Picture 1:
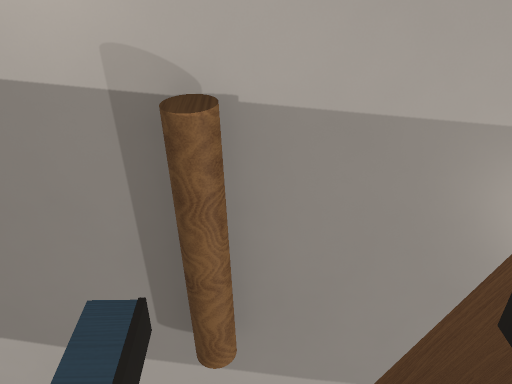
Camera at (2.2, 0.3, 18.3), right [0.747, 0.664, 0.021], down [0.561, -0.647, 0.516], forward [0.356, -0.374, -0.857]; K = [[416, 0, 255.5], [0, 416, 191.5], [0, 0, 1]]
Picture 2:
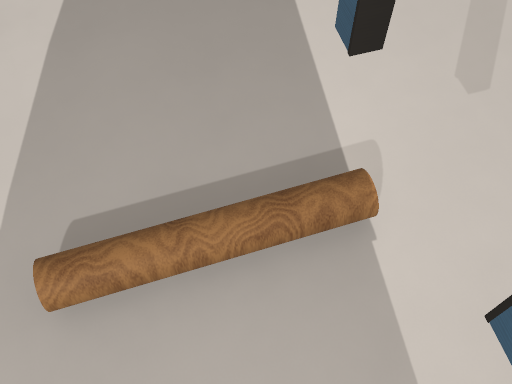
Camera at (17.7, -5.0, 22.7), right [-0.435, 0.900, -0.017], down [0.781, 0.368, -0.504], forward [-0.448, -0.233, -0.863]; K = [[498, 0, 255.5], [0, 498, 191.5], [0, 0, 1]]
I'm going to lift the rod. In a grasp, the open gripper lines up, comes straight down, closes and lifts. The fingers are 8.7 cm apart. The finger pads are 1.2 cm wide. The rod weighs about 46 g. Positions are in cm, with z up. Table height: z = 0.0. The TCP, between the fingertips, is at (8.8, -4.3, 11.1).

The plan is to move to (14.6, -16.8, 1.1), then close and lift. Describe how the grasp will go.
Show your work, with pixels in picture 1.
Open fingertips: (144, 342) and (286, 340)
Their height above the table: 1.1 cm
Way in: clear.
The fingers overlap it by 1.4 cm from their tips.
Width at the pads: 2.4 cm
Once gripped, the pads press on it head-on.
Weight: about 46 g
Center of mass: (205, 250), 7.3 cm horizontally from the middle of where it's gripped
The pads can hold that.
Answer: It's held firmly, and lifts cleanly.
